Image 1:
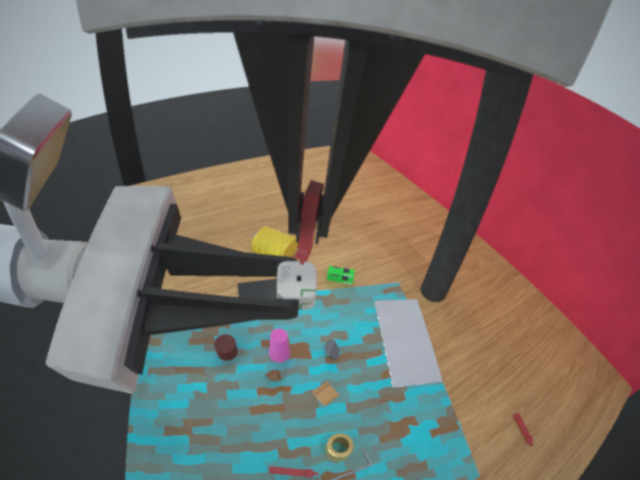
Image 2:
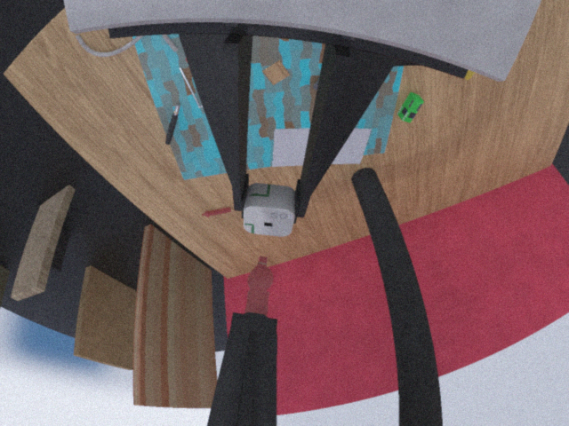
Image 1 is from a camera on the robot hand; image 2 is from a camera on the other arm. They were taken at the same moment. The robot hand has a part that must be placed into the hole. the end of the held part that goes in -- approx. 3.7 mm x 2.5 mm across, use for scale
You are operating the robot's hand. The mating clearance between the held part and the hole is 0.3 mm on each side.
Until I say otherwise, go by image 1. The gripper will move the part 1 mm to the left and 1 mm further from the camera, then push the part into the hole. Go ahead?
Not yet. Swing the part's rear end 2.4° to the left, pivoting on its tip. Twist it 16.4° anticlockwise, as seen from its rear end. Then make that move, and guide it straight in.
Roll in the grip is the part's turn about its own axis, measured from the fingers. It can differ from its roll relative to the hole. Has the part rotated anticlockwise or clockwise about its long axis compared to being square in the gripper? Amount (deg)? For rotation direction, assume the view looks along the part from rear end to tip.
Can't tell exactly from this view: somewhere between 43.0° clockwise and 5.0° clockwise. A closer look or another angle would help.
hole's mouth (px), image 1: (299, 278)
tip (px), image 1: (302, 262)
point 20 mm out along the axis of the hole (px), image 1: (300, 259)
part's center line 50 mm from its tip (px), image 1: (312, 199)
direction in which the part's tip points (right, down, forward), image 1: [-0.13, 0.60, 0.79]
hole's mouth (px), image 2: (268, 224)
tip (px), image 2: (263, 257)
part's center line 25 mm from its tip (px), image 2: (256, 306)
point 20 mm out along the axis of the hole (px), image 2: (264, 258)
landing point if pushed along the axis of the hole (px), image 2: (266, 225)
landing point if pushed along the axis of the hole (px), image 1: (300, 279)
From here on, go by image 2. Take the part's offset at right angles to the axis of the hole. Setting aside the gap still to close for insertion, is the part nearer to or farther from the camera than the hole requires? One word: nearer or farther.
farther
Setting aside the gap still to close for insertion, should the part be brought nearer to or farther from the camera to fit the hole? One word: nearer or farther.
nearer
